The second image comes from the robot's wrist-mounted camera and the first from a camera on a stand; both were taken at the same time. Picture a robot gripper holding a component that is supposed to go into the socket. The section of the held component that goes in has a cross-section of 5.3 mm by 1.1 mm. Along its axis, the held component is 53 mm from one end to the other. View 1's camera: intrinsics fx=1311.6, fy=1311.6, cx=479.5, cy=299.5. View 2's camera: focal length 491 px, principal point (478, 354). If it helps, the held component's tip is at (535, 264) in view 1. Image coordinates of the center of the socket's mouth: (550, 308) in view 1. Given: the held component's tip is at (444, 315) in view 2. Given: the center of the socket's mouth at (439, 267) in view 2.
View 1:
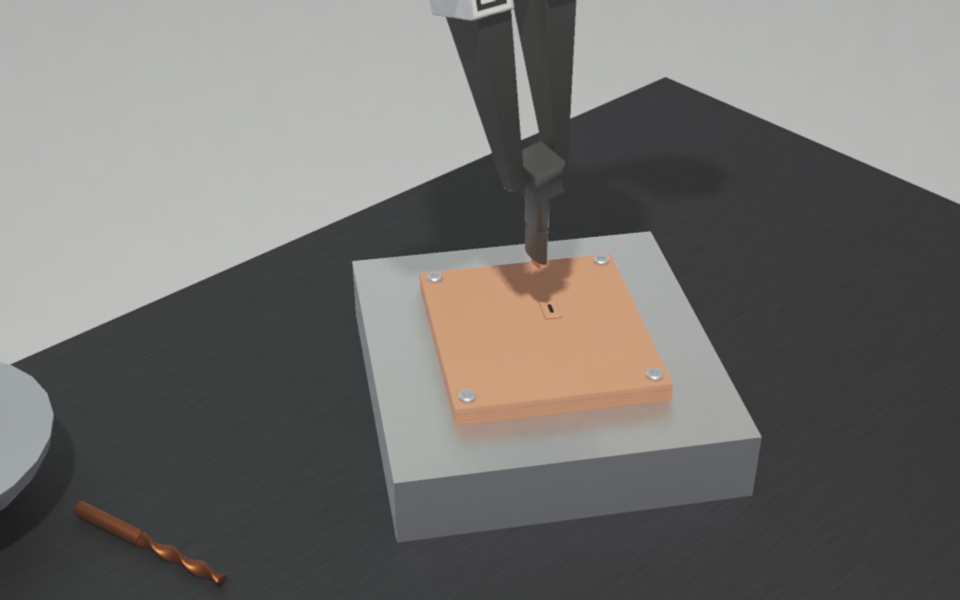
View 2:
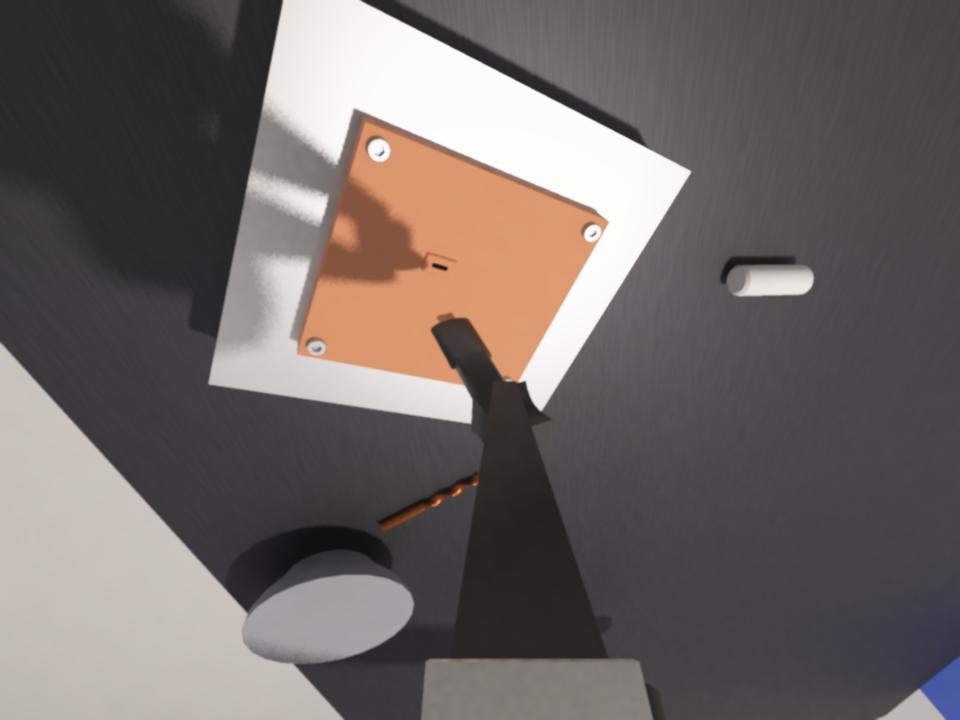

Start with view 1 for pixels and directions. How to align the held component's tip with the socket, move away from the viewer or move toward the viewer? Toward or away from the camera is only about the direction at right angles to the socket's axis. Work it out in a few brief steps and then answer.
View 1: tip at (535, 264), socket at (550, 308)
View 2: tip at (444, 315), socket at (439, 267)
Let g be the gap along the axis, d the offset away from view 1's camera, and s the offset to the right in view 1
s ≈ -6.4 mm
In view 1 it looks 16.5 mm out along the axis: 0.81 g + 0.58 d = 16.5
In view 2 it looks 13.9 mm out along the axis: 0.47 g - 0.74 d - 0.48 s = 13.9
Solving: g = 21.2 mm, d = -1.2 mm
So: Away

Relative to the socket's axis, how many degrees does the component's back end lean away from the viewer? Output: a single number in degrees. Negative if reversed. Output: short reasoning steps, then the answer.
Tip at (535, 264)
50 mm back along its center line: (538, 165)
If it were straight, that would be at (539, 149)
The difference has a component of 13.1 px toward the viewer
At about 1.36 px/mm, that's 13.1 / 1.36 = 9.6 mm
Its back end leans asin(9.6 / 50) = 11° that way, so its tip points away from the viewer
So: -11

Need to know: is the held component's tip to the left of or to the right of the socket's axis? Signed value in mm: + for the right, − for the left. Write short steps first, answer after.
Tip at (535, 264), socket at (550, 308)
Gap along the axis ≈ 21.1 mm
Pushed straight in, it lands at (534, 309)
Its miss has a component of 16.2 px to the left
Scale that way ≈ 2.55 px/mm
Offset = 16.2 / 2.55 = 6.4 mm
So: -6.4

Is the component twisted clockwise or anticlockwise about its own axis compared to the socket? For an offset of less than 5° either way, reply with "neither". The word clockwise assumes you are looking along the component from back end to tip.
Anticlockwise
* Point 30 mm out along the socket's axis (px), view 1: (553, 244)
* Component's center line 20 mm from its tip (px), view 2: (469, 357)
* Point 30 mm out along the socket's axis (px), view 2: (460, 312)
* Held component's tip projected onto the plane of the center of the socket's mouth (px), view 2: (431, 283)

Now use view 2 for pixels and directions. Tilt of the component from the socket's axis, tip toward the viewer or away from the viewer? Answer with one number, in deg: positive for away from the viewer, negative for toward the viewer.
-9

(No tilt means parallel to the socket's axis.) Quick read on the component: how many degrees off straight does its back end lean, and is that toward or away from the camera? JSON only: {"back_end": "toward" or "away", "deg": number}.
{"back_end": "away", "deg": 9}
